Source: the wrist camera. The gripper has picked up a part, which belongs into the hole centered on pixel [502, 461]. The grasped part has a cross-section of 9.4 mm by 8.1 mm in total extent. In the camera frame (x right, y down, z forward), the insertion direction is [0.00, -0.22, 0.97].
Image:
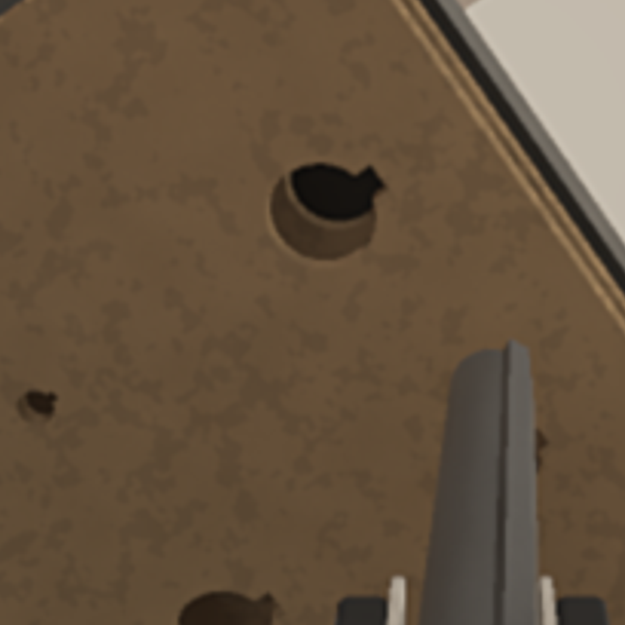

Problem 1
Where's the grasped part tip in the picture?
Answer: (491, 388)
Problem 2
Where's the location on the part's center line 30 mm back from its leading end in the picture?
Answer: (482, 553)
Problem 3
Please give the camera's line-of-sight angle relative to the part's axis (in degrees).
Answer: 23°
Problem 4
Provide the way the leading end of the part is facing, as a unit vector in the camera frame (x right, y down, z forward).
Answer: [0.04, -0.21, 0.98]
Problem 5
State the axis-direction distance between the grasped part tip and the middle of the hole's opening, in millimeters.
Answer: 16 mm
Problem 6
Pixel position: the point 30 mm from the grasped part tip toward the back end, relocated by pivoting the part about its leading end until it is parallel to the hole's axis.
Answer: (497, 557)
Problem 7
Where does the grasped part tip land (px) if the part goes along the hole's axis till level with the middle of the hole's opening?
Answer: (489, 327)
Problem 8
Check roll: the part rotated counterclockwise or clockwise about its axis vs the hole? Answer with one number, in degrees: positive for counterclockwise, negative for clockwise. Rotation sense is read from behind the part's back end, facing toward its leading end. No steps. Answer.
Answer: +26
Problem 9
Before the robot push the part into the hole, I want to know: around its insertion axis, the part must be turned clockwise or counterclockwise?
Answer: Clockwise
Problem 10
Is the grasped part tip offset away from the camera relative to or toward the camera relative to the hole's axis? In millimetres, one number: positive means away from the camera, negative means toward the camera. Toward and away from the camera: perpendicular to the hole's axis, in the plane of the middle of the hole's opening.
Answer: -16
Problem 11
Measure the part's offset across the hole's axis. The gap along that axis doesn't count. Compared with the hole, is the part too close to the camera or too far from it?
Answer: Too close
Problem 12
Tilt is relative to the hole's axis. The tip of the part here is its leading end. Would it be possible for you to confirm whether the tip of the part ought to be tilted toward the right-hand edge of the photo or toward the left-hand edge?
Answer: It ought to be tilted toward the left-hand edge.
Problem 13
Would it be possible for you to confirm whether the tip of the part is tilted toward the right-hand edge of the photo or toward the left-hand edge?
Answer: It is tilted toward the right-hand edge.
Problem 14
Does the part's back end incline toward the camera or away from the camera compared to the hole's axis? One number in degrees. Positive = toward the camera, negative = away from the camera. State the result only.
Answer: +1
